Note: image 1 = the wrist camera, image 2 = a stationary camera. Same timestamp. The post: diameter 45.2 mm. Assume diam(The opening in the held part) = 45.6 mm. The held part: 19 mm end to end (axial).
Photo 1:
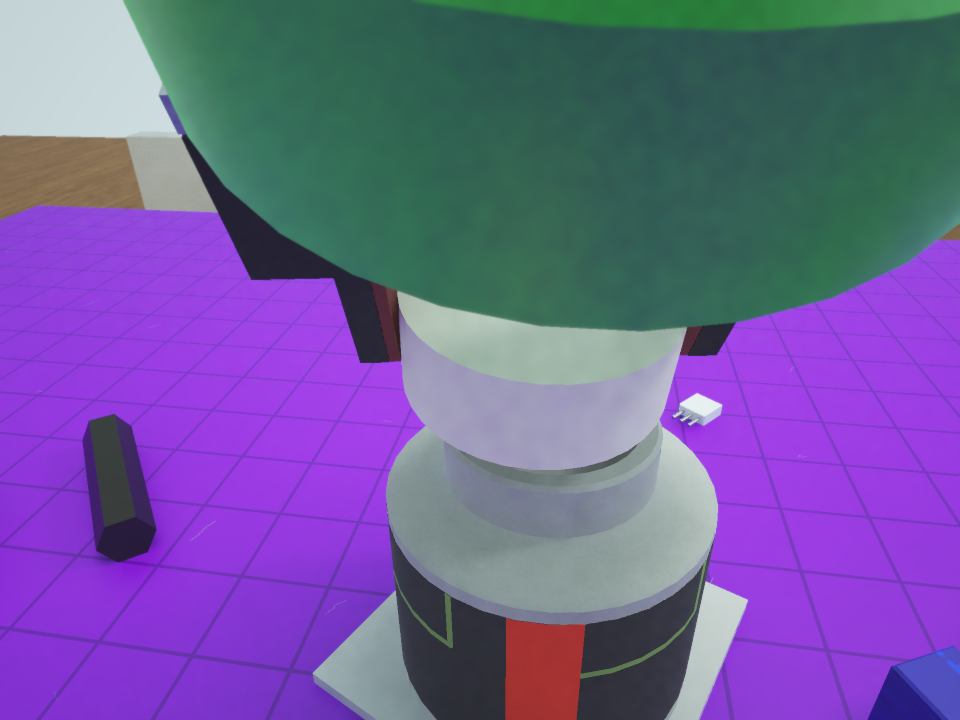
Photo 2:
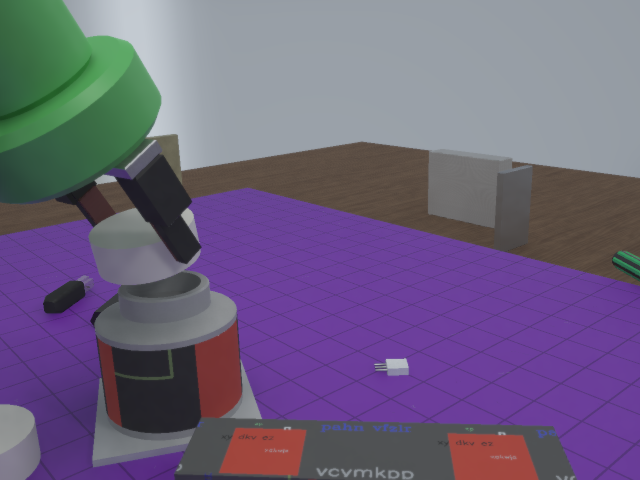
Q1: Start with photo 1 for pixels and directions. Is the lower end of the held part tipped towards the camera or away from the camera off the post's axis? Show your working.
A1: If it were straight, the held part would be seen about 60° from end-on
It's seen about 50° from end-on
Its rear end leans 60 - 50 = 10° towards the camera, so its lower end points away from the camera
So: away
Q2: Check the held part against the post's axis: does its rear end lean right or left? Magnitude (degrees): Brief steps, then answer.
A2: Lower end at (533, 371)
10 mm back along its center line: (538, 330)
If it were straight, that would be at (535, 324)
The difference has a component of 3.2 px right
At about 5.44 px/mm, that's 3.2 / 5.44 = 0.6 mm
Its rear end leans asin(0.6 / 10) = 3° that way, so its lower end points left
So: right, 3°
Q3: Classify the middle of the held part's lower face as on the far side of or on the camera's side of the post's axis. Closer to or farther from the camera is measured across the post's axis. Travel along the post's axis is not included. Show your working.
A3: Photo 1: lower end at (533, 371), post at (551, 418)
Photo 2: lower end at (150, 259), post at (163, 284)
Let g be the gap along the axis, d the offset away from photo 1's camera, and s the offset to the right in photo 1
s ≈ -3.8 mm
In photo 1 it looks 8.7 mm out along the axis: 0.83 g + 0.56 d + 0.01 s = 8.7
In photo 2 it looks -5.2 mm across the axis (right is positive): 0.87 d + 0.49 s = -5.2
Solving: g = 13.1 mm, d = -3.8 mm
So: camera's side
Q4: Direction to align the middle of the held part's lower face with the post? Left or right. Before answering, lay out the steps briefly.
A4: Lower end at (533, 371), post at (551, 418)
Gap along the axis ≈ 13.2 mm
Pushed straight on, it lands at (532, 427)
Its miss has a component of 18.9 px left
Scale that way ≈ 4.9 px/mm
Offset = 18.9 / 4.9 = 3.9 mm
So: right
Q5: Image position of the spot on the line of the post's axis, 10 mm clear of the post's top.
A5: (553, 376)
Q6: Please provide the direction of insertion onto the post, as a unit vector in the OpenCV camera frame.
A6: [0.01, 0.87, 0.49]
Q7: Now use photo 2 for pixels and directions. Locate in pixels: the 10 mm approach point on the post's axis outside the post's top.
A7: (162, 265)
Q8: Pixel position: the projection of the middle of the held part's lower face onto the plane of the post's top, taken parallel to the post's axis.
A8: (153, 284)
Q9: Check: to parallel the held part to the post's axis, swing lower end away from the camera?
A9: no
